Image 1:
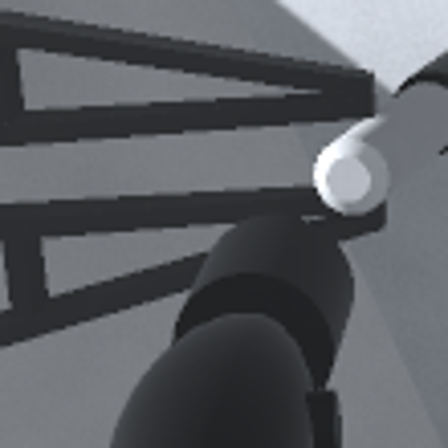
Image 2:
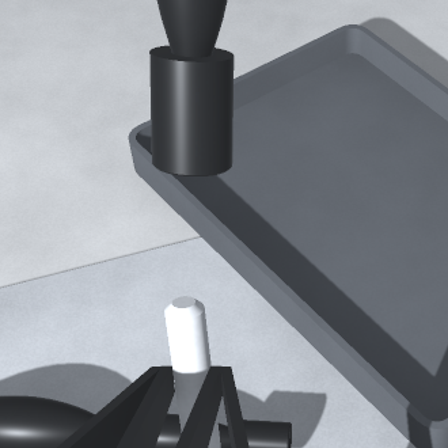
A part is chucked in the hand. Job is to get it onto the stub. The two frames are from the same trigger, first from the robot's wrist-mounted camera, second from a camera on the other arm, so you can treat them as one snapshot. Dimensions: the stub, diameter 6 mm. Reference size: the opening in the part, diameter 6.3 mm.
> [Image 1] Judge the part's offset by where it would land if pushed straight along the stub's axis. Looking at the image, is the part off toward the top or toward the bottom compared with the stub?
It's off toward the bottom of the image.
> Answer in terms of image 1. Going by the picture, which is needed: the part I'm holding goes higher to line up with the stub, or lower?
higher
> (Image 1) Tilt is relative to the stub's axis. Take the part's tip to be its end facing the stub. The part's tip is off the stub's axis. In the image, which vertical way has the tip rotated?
Up
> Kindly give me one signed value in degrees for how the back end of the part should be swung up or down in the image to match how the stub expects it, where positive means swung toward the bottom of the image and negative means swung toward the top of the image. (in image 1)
-4°
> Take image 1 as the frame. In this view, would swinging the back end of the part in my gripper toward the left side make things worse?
No
